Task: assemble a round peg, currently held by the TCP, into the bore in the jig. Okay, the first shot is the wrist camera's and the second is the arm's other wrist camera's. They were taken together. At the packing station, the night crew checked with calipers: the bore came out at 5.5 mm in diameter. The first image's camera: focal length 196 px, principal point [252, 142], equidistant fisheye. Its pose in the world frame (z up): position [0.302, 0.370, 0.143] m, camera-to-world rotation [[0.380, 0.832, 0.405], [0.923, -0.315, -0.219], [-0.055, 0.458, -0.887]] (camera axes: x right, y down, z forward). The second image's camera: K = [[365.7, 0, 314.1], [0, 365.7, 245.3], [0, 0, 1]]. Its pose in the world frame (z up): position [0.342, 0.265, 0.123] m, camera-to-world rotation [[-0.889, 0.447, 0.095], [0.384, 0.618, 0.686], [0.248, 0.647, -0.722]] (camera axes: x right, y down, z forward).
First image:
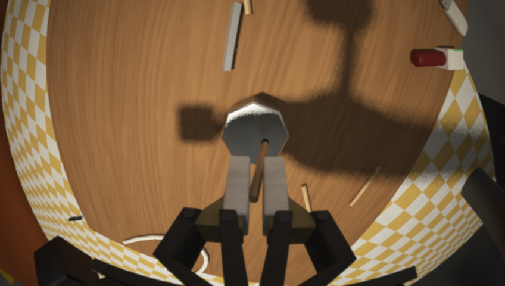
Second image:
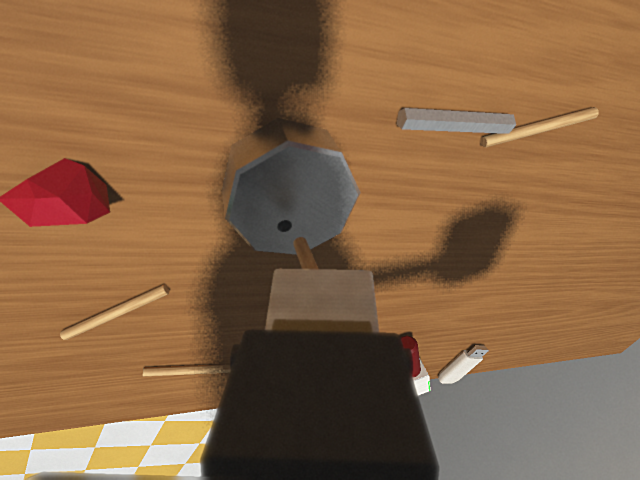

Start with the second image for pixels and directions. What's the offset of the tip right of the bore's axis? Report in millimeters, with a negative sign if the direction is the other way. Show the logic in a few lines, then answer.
Tip at [299, 242], bore at [284, 226]
Gap along the axis ≈ 10.3 mm
Pushed straight in, it lands at [293, 224]
Its miss has a component of 9.2 px right
Scale that way ≈ 2.74 px/mm
Offset = 9.2 / 2.74 = 3.4 mm
So: +3.4

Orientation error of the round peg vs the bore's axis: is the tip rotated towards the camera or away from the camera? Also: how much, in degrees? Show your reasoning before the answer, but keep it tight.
Tip at [299, 242]
10 mm back along its center line: [306, 259]
If it were straight, that would be at [306, 261]
The difference has a component of 2.2 px towards the camera
At about 2.16 px/mm, that's 2.2 / 2.16 = 1.0 mm
Its tail end leans asin(1.0 / 10) = 6° that way, so its tip points away from the camera
So: 6° away

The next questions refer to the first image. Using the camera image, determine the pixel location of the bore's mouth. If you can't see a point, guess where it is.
[265, 142]

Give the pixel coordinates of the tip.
[265, 144]

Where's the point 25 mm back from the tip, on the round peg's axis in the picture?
[260, 166]

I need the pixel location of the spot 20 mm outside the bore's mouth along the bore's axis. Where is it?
[265, 157]

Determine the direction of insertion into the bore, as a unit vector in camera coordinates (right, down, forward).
[0.05, -0.46, 0.89]

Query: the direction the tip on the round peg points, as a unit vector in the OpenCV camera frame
[0.16, -0.45, 0.88]

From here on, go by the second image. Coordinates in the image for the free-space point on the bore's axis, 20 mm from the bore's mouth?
[296, 263]

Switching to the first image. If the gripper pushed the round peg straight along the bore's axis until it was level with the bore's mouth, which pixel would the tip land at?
[265, 138]

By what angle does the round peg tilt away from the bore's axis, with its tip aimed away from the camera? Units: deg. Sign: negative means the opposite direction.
0
